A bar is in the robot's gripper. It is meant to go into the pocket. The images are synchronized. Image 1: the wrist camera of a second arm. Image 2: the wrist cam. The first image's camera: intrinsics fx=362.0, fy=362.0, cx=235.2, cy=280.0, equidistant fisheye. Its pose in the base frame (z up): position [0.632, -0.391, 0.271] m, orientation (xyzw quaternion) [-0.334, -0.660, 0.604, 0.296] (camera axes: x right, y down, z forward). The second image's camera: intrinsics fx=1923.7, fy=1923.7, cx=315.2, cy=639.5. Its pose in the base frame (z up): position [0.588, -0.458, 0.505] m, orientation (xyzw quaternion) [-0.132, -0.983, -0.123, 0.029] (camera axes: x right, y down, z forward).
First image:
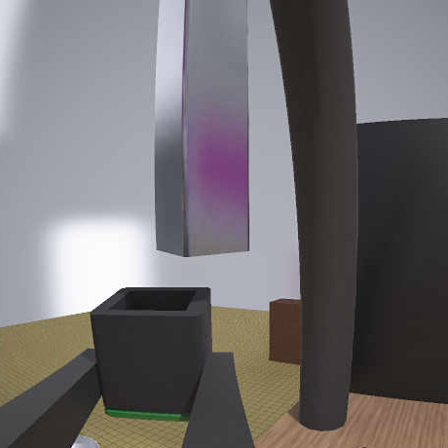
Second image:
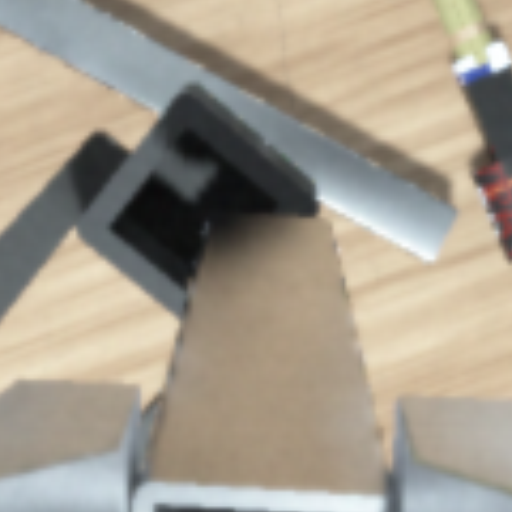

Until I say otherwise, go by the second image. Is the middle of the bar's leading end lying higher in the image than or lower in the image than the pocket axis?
Lower

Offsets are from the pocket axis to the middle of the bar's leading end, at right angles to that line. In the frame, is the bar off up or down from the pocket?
down

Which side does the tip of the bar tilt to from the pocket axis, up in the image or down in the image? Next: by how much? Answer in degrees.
0.1° down

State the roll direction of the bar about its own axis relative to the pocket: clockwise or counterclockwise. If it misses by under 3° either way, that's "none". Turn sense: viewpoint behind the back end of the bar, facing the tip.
Counterclockwise

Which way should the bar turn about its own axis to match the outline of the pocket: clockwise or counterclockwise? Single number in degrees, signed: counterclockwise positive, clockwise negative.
-35.6

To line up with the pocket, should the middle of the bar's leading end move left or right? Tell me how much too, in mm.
8.6 mm left
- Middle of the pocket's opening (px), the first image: (155, 299)
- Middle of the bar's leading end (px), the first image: (201, 250)
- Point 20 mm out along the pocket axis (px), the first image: (150, 205)
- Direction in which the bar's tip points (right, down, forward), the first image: [0.00, 0.98, 0.21]
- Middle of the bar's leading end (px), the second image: (266, 277)
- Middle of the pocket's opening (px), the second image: (197, 219)
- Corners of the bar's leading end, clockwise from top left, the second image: (207, 210), (333, 219), (323, 344), (200, 335)
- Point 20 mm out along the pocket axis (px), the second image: (190, 241)
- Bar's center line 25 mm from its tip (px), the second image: (265, 312)
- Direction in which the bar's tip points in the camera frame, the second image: [-0.02, -0.33, 0.94]
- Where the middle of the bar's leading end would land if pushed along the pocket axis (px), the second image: (266, 265)
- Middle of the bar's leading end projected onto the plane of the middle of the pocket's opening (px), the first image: (202, 298)

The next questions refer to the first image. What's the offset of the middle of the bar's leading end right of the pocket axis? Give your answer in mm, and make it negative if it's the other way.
10.2

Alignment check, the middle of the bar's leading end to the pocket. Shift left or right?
Left
